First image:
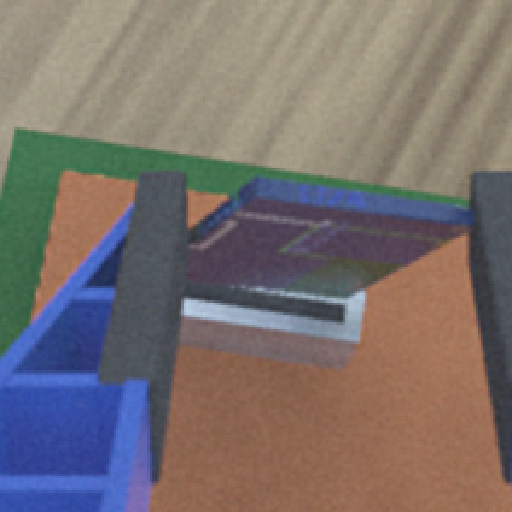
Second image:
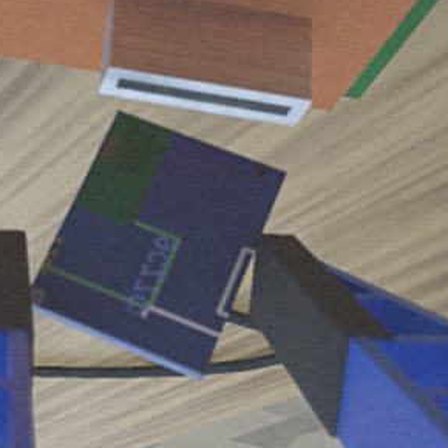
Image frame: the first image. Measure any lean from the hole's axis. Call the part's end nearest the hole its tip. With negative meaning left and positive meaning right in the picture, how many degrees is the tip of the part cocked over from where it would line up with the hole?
-18°

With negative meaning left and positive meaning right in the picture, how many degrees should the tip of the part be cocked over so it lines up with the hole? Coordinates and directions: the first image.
18°

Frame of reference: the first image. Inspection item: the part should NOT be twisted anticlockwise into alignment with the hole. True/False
True
